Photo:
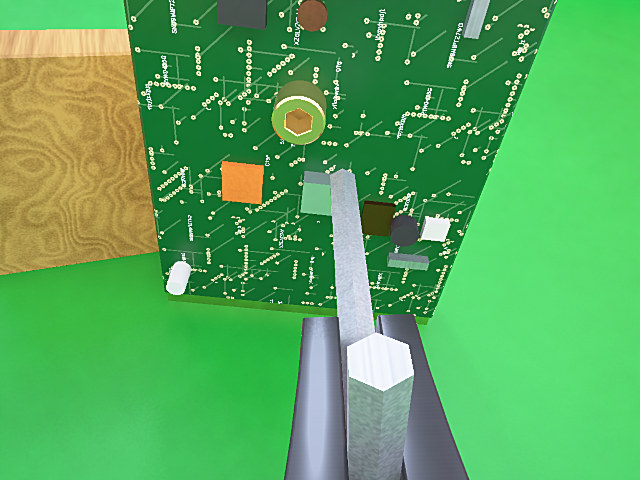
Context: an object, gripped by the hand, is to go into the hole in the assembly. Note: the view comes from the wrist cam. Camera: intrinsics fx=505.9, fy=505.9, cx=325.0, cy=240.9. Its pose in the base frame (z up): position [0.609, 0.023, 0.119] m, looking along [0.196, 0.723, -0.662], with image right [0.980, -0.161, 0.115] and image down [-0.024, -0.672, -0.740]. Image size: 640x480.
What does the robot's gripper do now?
Swing the object's back end 3 deg left and 4 deg away from the camera, pivoting on its tip. Twist it 8 deg clockwise, as seen from its back end. Move the object 9 mm left and 6 mm toward the camera. Then push it straight in.

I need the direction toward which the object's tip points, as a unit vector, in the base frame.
[0.15, 0.99, -0.06]

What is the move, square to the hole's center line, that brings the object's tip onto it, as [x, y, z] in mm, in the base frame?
[-9.3, 1.8, 5.4]

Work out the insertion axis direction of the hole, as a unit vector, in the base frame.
[0.19, 0.98, 0.00]

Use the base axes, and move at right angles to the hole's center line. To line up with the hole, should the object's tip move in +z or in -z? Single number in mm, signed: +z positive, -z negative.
5
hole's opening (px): [298, 122]
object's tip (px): [342, 179]
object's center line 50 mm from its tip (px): [363, 412]
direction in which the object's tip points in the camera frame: [-0.02, -0.62, 0.78]
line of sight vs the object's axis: 32 deg
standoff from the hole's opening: 10 mm
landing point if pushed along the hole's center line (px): [342, 151]
